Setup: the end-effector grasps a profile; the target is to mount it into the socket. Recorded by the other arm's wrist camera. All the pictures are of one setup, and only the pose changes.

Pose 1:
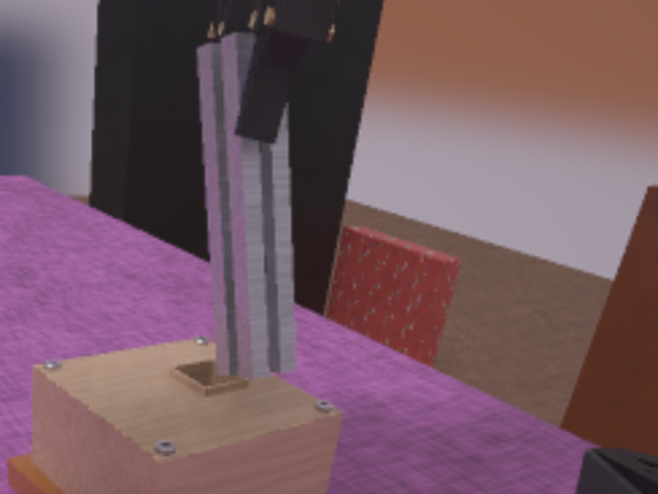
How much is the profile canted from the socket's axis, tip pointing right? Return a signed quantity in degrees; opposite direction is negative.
11.1
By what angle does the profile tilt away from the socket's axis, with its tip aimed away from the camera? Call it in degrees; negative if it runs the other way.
-12.4

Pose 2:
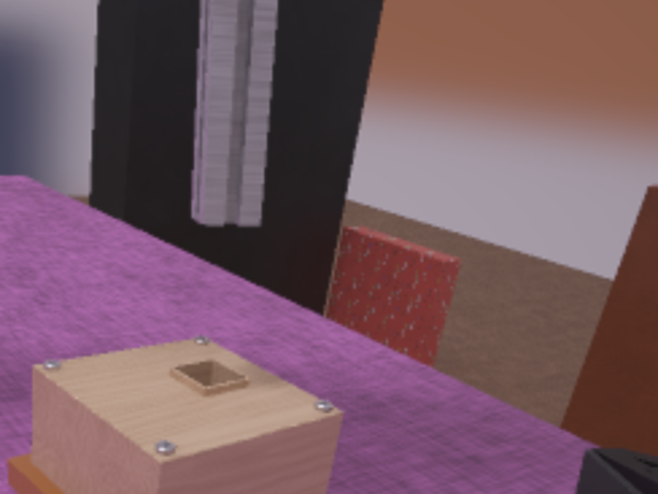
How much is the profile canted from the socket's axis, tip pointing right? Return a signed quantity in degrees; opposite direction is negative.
3.7
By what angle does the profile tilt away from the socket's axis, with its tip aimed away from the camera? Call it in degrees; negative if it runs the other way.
-4.6

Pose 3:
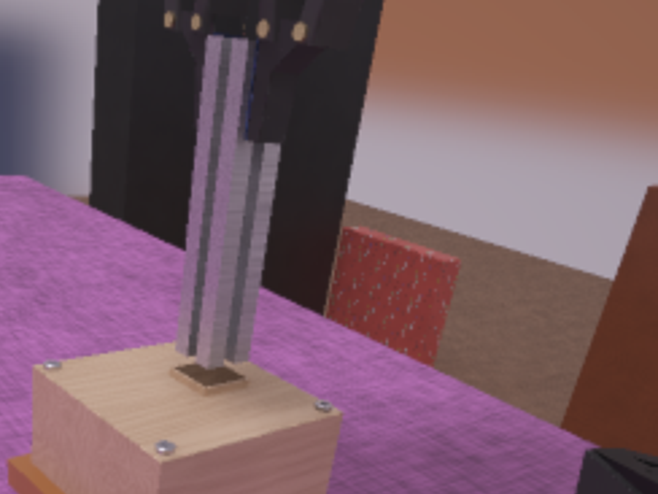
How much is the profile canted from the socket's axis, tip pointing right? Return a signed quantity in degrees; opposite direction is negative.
0.0
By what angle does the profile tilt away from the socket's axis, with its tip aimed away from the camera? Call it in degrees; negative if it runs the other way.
0.0

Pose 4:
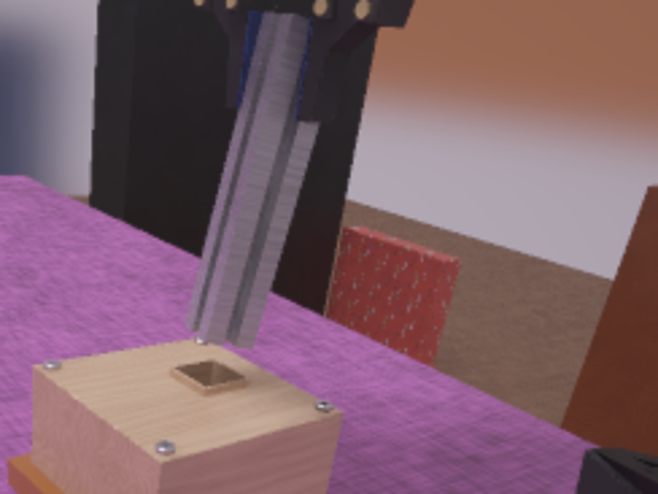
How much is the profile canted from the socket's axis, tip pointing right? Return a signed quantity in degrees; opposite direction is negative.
-7.9
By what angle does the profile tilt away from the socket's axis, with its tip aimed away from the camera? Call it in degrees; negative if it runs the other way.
-3.6

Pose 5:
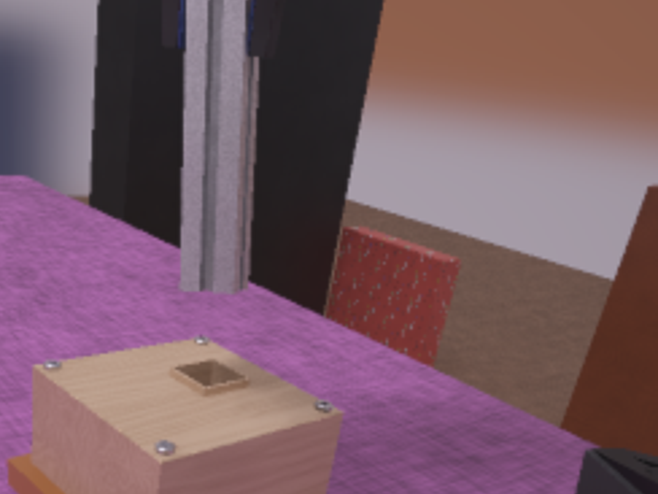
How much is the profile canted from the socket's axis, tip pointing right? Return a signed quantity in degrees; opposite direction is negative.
5.0
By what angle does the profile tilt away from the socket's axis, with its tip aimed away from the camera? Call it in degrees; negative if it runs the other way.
-10.7

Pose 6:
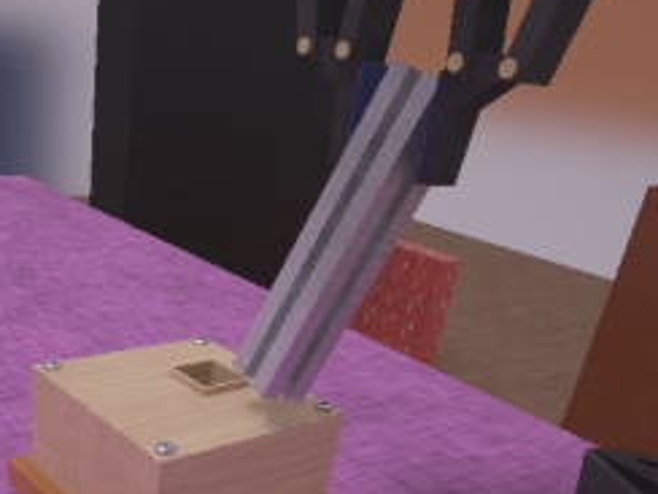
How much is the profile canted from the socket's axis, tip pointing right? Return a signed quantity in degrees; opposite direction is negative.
-18.8
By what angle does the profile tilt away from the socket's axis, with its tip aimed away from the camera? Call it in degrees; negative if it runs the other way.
0.9

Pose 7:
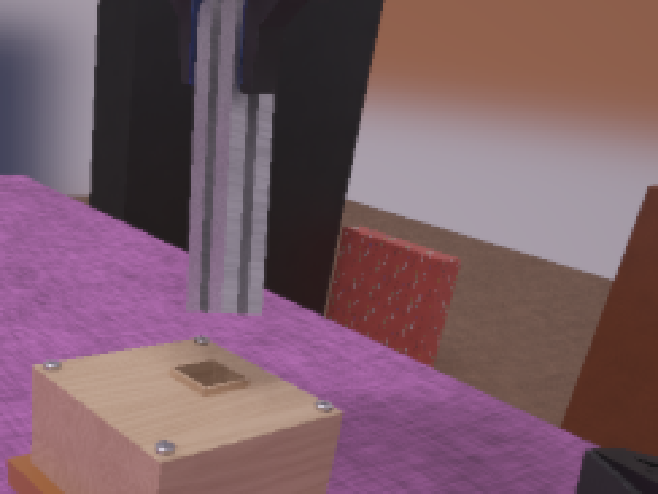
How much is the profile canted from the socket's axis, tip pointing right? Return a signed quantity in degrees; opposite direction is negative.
4.7
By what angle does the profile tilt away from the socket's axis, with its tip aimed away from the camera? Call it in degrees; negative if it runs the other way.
-17.6

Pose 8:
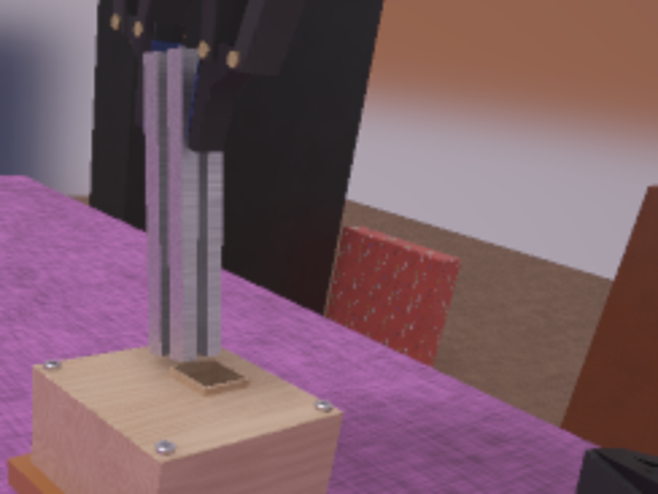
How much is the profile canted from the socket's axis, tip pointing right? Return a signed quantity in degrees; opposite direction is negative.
6.4
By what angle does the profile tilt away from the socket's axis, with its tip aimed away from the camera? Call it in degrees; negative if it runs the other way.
-7.7
